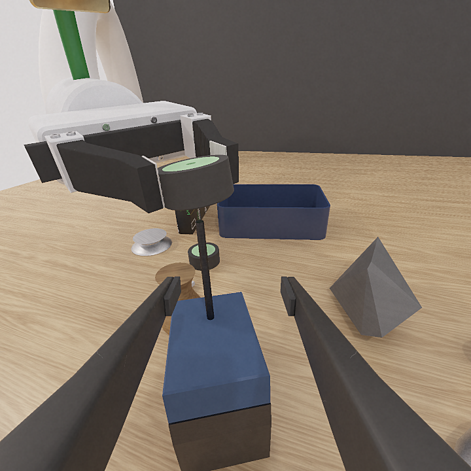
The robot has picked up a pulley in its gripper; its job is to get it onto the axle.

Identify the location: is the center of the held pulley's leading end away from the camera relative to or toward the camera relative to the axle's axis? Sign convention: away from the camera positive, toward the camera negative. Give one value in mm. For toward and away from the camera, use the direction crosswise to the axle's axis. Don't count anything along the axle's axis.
5
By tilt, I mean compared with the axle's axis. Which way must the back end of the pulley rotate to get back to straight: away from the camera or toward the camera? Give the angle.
Away from the camera, 5°
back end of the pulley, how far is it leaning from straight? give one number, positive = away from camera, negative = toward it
-5°
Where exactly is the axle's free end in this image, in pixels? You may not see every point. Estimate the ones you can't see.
(199, 220)
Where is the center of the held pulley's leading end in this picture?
(198, 197)
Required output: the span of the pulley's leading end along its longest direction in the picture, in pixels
73
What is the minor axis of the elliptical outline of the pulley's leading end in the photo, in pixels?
20
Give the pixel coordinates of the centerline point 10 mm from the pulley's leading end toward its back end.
(194, 179)
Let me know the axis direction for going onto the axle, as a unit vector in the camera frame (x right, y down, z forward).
[0.06, 0.94, 0.35]
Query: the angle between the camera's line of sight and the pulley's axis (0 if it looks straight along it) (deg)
74
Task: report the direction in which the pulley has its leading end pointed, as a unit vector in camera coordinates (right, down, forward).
[0.16, 0.88, 0.44]
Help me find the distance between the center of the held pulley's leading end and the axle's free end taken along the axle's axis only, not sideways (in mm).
12
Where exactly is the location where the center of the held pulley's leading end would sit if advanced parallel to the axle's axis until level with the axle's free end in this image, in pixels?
(201, 218)
